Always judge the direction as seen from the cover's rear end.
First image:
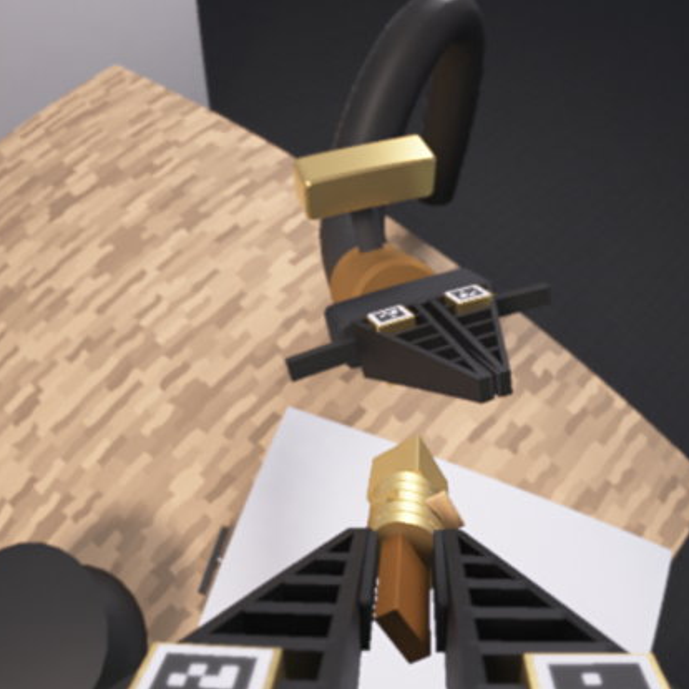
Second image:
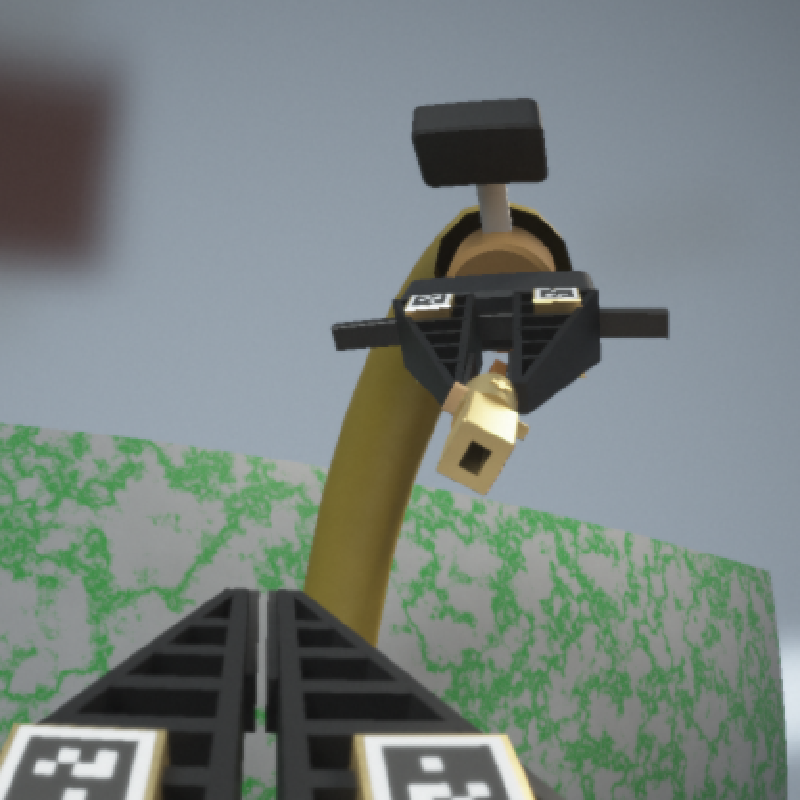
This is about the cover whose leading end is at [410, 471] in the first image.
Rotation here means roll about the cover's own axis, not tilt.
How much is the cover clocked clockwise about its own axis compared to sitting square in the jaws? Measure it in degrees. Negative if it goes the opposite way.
-31.5
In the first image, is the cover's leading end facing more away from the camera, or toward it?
away
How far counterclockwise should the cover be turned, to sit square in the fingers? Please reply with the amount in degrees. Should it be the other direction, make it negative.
-31.5
